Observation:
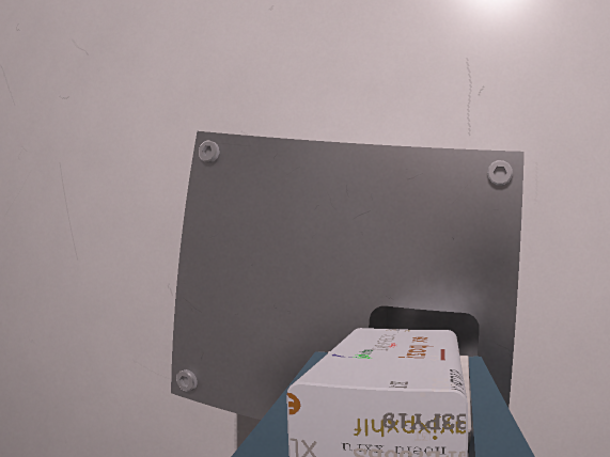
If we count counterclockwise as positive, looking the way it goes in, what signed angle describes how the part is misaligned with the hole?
3.9°
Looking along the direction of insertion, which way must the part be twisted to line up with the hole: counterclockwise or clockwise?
clockwise
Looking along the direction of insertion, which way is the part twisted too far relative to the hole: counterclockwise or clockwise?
counterclockwise
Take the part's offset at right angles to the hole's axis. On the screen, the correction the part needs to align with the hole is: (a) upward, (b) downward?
(a) upward
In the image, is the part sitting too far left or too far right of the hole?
Left
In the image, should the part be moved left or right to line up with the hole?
Right
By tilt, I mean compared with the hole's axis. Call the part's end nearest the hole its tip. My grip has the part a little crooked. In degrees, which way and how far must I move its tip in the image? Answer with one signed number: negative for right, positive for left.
-5.6°
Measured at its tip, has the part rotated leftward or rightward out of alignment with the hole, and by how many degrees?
Leftward, 5.6°
